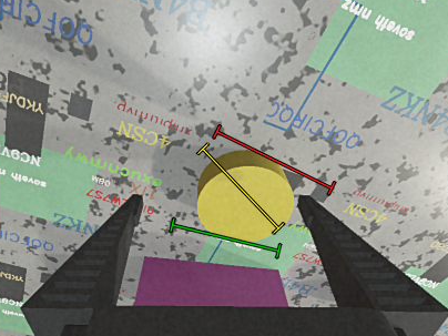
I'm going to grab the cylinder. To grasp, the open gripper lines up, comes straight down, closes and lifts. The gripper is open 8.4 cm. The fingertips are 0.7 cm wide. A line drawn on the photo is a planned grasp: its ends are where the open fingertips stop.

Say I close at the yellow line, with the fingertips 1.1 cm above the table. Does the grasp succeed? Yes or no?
Yes
